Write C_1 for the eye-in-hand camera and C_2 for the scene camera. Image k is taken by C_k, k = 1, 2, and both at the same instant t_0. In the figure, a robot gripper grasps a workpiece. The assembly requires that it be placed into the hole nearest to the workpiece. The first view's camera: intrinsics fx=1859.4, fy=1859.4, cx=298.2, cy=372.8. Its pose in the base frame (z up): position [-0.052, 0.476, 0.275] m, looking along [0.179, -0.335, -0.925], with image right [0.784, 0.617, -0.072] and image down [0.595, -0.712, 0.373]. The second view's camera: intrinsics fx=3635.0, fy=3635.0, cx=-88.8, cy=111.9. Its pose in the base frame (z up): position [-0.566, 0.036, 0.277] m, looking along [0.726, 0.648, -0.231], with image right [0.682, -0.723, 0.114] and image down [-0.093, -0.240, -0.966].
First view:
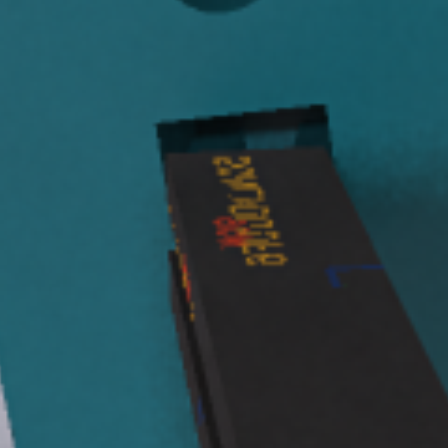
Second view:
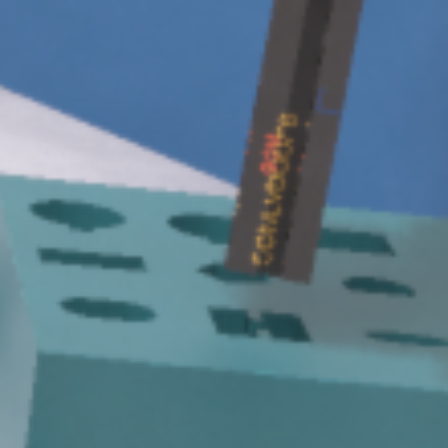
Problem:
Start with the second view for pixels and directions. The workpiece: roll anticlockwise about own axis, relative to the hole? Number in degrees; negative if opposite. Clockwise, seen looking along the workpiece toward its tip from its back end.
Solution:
-7
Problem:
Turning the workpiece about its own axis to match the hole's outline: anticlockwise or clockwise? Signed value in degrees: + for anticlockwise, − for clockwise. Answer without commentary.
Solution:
7
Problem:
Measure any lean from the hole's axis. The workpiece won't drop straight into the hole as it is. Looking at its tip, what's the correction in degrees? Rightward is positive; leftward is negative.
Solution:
+3°
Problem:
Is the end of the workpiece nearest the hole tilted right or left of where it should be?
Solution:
left
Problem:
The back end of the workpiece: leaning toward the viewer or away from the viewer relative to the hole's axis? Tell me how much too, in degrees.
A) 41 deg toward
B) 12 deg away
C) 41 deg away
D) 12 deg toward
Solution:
B
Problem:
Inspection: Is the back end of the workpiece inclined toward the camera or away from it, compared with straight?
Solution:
The back end is inclined 12° away from the camera.
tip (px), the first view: (246, 225)
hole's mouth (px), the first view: (252, 196)
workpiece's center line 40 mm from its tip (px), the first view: (303, 398)
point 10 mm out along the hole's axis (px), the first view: (242, 225)
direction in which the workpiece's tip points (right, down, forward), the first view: [-0.14, -0.42, 0.90]
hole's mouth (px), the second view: (258, 324)
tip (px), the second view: (266, 274)
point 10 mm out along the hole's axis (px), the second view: (266, 273)
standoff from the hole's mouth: 10 mm
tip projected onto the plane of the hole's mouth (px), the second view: (259, 324)
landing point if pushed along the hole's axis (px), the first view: (255, 197)
